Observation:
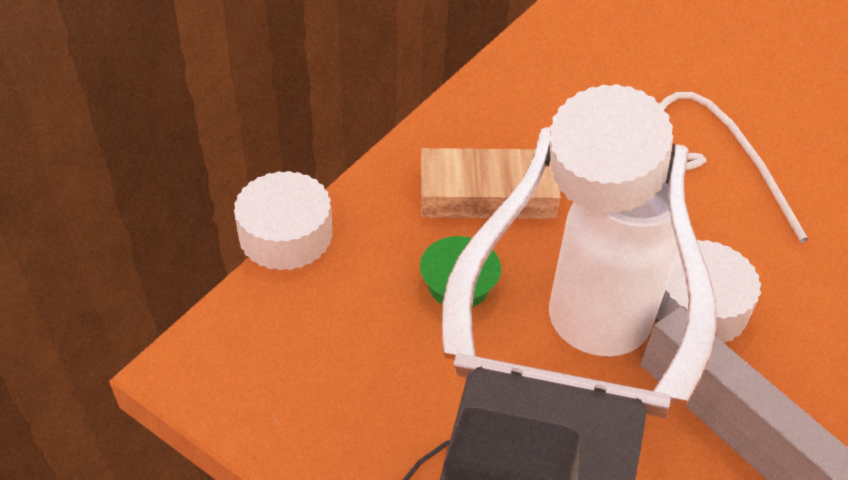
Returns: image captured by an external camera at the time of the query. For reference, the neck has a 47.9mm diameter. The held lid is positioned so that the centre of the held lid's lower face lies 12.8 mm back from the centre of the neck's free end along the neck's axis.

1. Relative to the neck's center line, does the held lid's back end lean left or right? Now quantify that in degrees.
Left, 6 degrees

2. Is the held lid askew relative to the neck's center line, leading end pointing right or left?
Right

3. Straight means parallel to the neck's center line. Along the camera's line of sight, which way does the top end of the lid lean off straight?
Toward the camera

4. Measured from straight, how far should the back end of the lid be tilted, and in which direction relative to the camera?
14°, away from the camera

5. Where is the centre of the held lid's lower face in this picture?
(609, 163)

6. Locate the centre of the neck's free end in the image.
(635, 188)

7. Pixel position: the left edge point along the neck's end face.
(588, 176)

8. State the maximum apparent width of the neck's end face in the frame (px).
98 px

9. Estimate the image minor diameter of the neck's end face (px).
67 px

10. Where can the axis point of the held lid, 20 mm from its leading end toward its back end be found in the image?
(610, 139)

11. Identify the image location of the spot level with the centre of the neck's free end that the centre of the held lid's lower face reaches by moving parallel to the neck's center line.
(605, 182)
